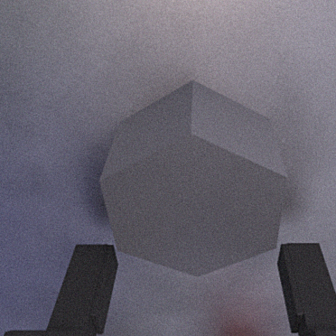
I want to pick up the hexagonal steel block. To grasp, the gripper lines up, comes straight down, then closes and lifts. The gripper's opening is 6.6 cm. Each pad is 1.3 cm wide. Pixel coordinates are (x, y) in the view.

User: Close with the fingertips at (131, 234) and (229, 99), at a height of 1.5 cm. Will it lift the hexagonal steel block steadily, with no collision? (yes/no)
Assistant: yes
